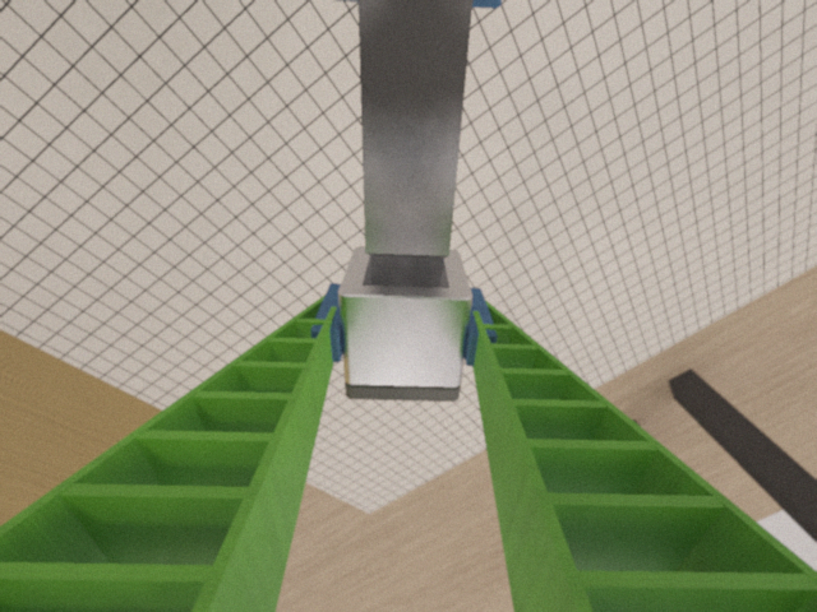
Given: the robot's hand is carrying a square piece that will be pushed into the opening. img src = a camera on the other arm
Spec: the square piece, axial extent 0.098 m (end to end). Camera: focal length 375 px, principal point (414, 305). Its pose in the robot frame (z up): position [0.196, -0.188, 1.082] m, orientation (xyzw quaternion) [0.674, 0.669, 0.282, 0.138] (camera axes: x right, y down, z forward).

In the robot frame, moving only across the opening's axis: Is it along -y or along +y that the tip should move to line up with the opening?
-y
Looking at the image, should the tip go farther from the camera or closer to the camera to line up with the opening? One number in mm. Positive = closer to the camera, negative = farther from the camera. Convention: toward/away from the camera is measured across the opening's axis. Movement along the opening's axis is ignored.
5.1
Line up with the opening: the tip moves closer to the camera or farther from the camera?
closer
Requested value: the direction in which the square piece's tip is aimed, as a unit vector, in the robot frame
[1.00, 0.00, 0.08]
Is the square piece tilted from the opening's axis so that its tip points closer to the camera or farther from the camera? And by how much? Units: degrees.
0°
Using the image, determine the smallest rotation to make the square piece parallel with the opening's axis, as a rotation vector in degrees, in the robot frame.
[0, 0, 0]
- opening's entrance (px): (406, 268)
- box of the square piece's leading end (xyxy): [370, 231, 443, 258]
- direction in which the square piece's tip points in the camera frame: [-0.04, 0.87, 0.50]
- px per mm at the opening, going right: 3.7
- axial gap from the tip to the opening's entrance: 5.0 mm
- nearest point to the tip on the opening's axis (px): (407, 251)
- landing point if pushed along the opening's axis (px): (407, 261)
